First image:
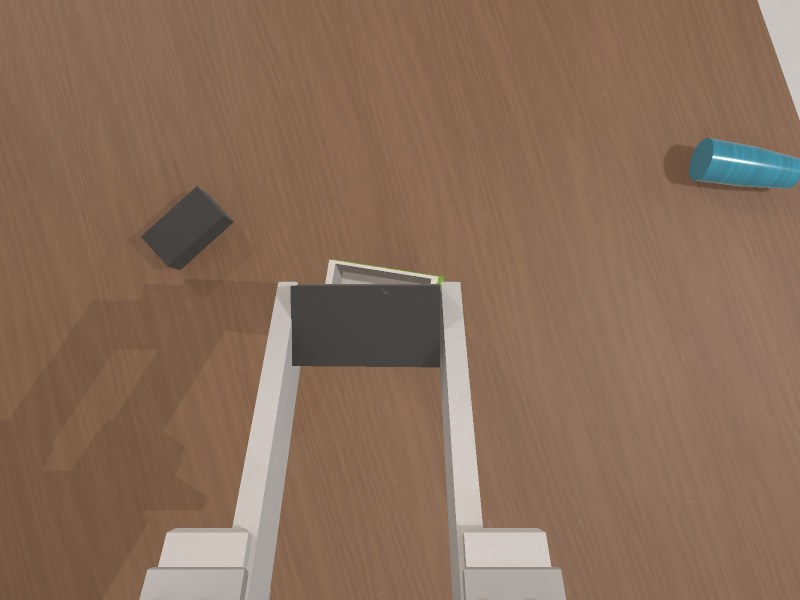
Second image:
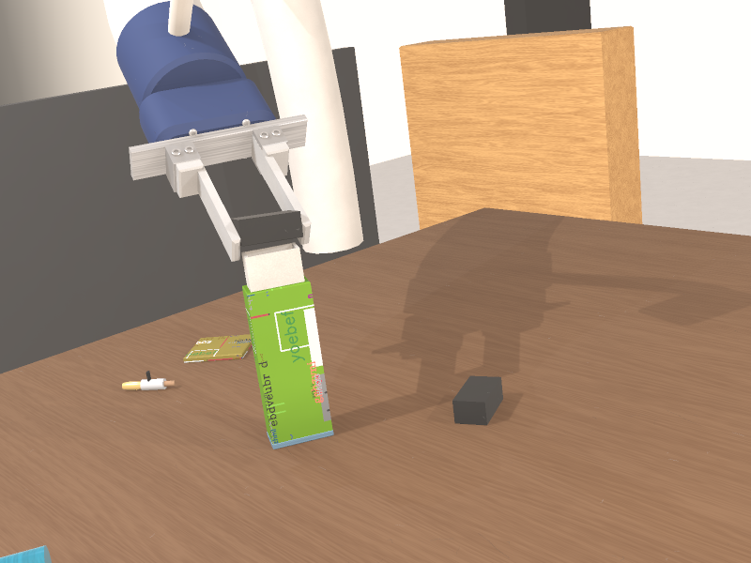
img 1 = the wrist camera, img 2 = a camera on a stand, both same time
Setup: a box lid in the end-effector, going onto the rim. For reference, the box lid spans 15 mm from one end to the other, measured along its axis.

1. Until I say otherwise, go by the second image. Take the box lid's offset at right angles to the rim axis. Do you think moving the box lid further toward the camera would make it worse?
No
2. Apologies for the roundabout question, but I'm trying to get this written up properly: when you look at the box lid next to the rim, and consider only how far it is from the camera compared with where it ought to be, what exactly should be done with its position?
Move it closer to the camera
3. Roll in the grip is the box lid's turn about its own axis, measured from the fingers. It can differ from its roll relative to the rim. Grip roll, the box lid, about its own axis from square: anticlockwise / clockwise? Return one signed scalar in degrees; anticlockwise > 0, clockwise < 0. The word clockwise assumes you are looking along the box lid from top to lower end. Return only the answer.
0
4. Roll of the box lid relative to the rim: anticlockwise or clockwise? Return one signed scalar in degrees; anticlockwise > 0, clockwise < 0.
9
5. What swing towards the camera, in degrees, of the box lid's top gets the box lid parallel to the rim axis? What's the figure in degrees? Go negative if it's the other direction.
8
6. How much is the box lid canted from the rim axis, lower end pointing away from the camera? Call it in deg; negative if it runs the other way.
-8
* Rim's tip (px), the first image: (379, 293)
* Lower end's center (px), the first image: (372, 320)
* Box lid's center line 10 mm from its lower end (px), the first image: (367, 324)
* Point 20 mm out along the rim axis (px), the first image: (375, 287)
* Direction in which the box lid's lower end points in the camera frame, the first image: [0.08, -0.06, 1.00]
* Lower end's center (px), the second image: (267, 240)
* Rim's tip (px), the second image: (270, 250)
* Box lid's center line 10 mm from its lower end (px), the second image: (265, 223)
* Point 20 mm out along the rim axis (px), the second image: (264, 215)
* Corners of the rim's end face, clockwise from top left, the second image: (241, 252), (294, 242), (299, 247), (245, 258)
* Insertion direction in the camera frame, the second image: [0.12, 0.95, 0.29]
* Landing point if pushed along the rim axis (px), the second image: (268, 247)
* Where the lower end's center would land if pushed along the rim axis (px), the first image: (373, 320)
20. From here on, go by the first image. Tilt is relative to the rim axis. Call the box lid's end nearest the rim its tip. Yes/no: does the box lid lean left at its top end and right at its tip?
yes
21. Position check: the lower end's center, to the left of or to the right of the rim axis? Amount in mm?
Left, 1.7 mm
